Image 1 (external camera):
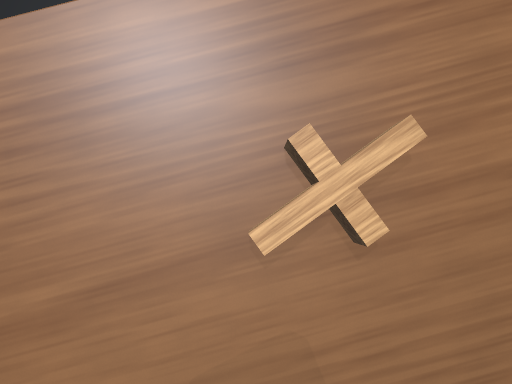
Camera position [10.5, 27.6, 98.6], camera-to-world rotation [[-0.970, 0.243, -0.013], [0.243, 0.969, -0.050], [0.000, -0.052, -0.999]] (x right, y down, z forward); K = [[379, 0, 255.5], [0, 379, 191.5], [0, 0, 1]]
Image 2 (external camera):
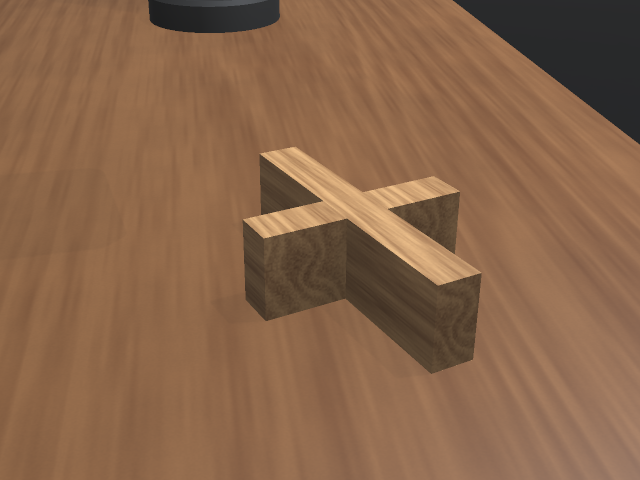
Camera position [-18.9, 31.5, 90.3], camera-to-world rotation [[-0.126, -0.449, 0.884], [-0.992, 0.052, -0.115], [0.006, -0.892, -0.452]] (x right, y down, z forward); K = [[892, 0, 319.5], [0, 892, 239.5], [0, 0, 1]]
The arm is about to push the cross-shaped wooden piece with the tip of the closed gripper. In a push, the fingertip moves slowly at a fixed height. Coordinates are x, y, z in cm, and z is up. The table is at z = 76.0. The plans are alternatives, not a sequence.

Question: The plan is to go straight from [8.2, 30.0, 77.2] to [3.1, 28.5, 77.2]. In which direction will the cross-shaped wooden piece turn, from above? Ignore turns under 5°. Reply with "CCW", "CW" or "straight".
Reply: CCW

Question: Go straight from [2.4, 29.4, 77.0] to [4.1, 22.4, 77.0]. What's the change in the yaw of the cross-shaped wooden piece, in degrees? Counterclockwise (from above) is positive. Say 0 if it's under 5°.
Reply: 46

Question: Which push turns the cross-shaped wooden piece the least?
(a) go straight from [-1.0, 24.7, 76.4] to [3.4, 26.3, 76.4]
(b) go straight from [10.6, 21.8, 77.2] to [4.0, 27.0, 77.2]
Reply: (a)

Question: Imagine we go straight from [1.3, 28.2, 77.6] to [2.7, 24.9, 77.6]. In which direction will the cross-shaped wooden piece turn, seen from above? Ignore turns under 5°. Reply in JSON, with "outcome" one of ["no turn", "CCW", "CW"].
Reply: {"outcome": "CCW"}

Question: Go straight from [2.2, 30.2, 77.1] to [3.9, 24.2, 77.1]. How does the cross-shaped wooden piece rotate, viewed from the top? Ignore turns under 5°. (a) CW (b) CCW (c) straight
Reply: b

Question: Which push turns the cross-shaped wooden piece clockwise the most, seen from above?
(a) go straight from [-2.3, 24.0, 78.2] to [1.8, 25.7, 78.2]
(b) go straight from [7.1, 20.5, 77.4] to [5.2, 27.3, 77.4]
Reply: (b)
